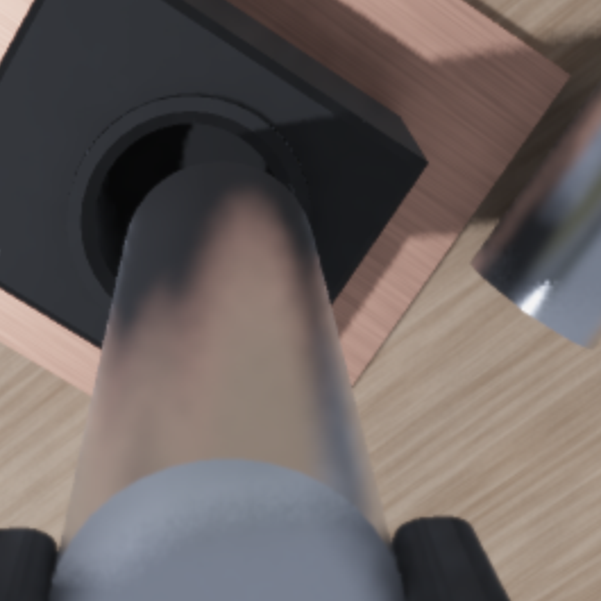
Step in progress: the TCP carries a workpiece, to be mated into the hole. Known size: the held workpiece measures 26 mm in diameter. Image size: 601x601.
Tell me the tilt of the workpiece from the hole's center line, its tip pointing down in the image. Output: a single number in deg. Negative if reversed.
+1

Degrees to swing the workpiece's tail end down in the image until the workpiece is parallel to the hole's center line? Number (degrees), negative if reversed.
+1

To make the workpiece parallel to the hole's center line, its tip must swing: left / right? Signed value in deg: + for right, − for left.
0

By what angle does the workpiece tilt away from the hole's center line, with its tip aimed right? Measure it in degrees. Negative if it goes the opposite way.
0

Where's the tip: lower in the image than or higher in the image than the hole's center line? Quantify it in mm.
lower, 0.2 mm

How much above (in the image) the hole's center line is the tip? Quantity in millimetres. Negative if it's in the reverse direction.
-0.2
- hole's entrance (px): (188, 224)
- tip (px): (218, 259)
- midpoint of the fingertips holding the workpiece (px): (224, 575)
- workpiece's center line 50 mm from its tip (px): (220, 362)
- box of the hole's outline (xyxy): [94, 126, 283, 317]
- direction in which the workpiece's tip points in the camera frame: [0.05, -0.44, 0.89]

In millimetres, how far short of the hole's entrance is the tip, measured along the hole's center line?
Hard to tell from nearly end-on: probably 7 to 34 mm. A side view would help.
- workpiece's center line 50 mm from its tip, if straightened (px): (221, 369)
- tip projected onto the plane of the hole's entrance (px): (218, 225)
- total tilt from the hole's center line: 1°
